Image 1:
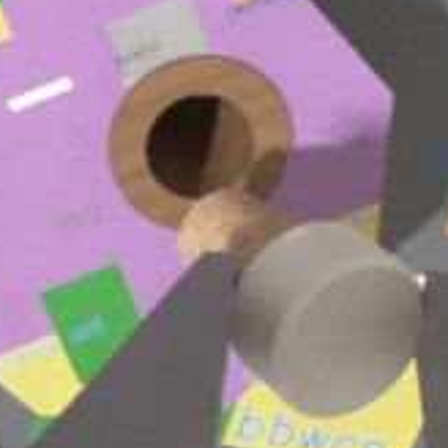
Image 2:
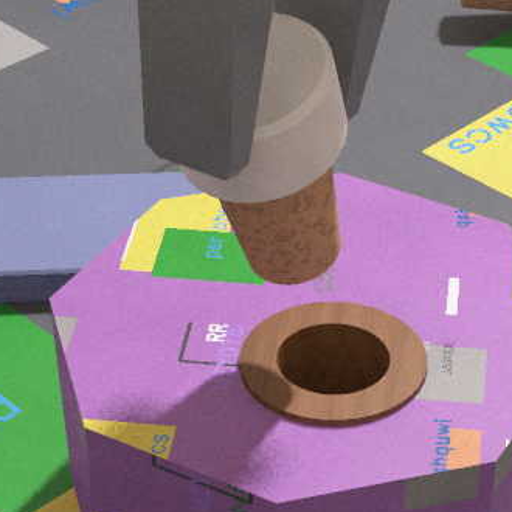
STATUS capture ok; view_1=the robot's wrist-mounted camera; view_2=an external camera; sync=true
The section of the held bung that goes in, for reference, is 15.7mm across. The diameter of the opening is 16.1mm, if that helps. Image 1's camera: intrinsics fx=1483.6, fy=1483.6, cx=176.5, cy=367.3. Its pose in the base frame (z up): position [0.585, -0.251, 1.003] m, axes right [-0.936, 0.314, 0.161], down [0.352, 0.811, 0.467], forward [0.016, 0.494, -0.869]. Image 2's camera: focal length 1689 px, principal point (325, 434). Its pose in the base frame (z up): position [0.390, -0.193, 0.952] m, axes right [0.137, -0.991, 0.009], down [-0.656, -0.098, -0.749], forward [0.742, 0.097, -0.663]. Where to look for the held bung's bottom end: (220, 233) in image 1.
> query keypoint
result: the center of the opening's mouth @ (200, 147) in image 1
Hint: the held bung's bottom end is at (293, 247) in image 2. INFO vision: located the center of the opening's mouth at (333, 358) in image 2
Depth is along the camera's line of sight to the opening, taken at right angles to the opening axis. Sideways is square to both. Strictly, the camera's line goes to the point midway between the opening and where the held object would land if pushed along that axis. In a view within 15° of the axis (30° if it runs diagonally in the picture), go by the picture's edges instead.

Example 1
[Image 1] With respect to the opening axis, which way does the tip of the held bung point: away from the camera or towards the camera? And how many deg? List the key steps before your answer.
Tip at (220, 233)
30 mm back along its center line: (339, 330)
If it were straight, that would be at (268, 331)
The difference has a component of 37.4 px away from the camera
At about 7.21 px/mm, that's 37.4 / 7.21 = 5.2 mm
Its rear end leans asin(5.2 / 30) = 10° that way, so its tip points towards the camera
=> 10° towards

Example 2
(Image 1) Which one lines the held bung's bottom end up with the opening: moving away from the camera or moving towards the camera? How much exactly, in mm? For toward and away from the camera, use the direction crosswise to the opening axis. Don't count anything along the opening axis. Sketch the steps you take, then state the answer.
Image 1: tip at (220, 233), opening at (200, 147)
Image 2: tip at (293, 247), opening at (333, 358)
Let g be the gap along the axis, d the offset away from image 1's camera, and s the offset to the right in image 1
s ≈ -2.8 mm
In image 1 it looks 11.6 mm out along the axis: 0.38 g + 0.93 d + 0.02 s = 11.6
In image 2 it looks 15.0 mm out along the axis: 0.78 g - 0.63 s = 15.0
Solving: g = 17.0 mm, d = 5.6 mm
=> 5.6 mm towards
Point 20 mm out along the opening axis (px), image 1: (226, 198)
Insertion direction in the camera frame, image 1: [-0.16, -0.47, 0.87]
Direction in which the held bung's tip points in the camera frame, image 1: [-0.46, -0.46, 0.76]
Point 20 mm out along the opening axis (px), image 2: (335, 241)
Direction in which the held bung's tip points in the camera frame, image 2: [0.17, 0.54, 0.82]
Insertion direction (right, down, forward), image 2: [-0.01, 0.75, 0.66]
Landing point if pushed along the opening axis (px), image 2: (294, 345)
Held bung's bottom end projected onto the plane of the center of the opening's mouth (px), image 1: (199, 188)
